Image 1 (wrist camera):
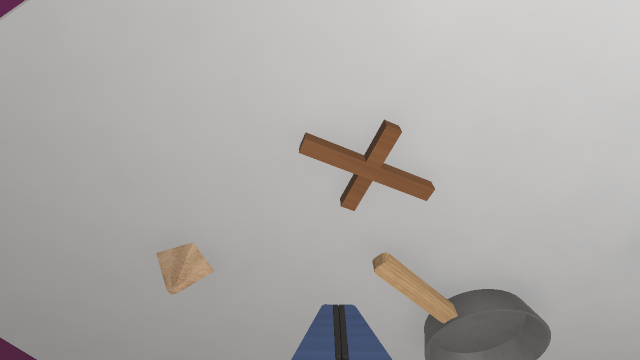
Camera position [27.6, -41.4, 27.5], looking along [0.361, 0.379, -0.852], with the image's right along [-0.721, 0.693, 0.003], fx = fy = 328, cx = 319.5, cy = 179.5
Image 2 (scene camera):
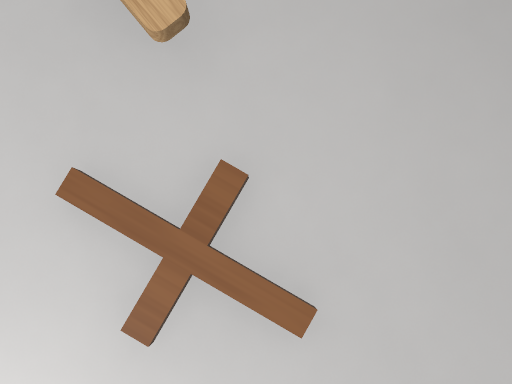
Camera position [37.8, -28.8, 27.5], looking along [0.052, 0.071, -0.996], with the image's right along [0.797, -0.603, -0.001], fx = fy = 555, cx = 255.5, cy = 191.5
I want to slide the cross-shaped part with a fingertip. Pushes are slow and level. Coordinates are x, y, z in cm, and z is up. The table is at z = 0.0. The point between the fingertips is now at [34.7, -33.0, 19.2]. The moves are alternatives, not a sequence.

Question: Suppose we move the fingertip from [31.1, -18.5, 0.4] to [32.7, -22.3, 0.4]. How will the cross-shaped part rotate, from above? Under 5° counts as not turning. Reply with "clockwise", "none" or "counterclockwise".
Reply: none

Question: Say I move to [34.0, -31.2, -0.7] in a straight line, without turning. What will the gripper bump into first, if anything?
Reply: The table

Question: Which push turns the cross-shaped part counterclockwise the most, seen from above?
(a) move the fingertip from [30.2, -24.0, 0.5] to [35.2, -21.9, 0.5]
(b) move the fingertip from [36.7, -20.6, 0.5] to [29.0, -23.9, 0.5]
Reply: (b)

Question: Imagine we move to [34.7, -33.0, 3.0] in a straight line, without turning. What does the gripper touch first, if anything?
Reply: Nothing

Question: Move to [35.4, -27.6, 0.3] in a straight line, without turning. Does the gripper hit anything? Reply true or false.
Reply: true

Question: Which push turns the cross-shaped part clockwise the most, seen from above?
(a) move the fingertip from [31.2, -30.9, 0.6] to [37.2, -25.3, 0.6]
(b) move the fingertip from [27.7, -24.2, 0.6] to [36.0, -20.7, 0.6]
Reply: (b)
